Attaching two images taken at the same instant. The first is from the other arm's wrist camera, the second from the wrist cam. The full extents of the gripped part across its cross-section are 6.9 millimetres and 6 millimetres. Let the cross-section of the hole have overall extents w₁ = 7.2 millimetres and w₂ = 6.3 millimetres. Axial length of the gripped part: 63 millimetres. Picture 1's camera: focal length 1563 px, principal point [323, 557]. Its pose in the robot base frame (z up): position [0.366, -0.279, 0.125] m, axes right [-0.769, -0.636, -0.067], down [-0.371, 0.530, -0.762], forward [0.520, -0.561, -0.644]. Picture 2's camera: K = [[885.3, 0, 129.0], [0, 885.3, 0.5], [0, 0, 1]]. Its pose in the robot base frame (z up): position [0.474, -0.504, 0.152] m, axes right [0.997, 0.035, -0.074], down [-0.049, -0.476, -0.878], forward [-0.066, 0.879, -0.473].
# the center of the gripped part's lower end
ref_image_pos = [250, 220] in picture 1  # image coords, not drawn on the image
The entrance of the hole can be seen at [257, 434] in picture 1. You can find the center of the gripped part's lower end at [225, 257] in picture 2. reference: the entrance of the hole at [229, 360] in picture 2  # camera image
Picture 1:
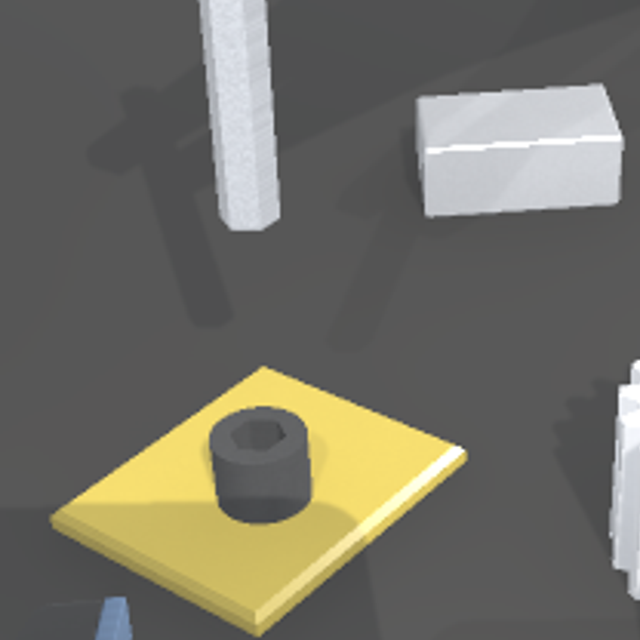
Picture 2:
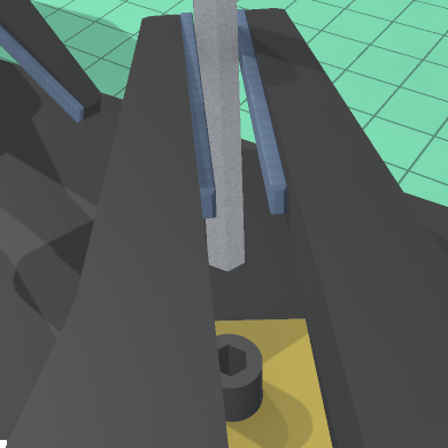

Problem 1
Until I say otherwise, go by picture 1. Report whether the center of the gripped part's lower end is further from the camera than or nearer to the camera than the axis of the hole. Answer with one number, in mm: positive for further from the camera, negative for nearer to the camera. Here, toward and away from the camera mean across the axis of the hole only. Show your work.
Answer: Picture 1: tip at [250, 220], hole at [257, 434]
Picture 2: tip at [225, 257], hole at [229, 360]
Let g be the gap along the axis, d the offset away from picture 1's camera, and s the offset to the right in picture 1
s ≈ 1.9 mm
In picture 1 it looks 24.1 mm out along the axis: 0.82 g + 0.58 d = 24.1
In picture 2 it looks 16.1 mm out along the axis: 0.64 g - 0.53 d - 0.57 s = 16.1
Solving: g = 28.2 mm, d = 1.7 mm
So: 1.7
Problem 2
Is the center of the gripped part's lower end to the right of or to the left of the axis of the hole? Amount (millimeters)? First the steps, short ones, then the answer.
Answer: Tip at [250, 220], hole at [257, 434]
Gap along the axis ≈ 28.4 mm
Pushed straight in, it lands at [272, 425]
Its miss has a component of 15.5 px to the right
Scale that way ≈ 8.07 px/mm
Offset = 15.5 / 8.07 = 1.9 mm
So: right, 1.9 mm
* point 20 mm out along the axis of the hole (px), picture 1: [241, 293]
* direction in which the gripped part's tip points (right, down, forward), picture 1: [0.05, 0.77, 0.64]
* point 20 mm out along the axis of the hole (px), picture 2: [227, 282]
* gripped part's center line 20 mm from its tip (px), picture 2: [221, 166]
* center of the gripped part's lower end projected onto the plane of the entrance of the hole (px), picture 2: [229, 371]
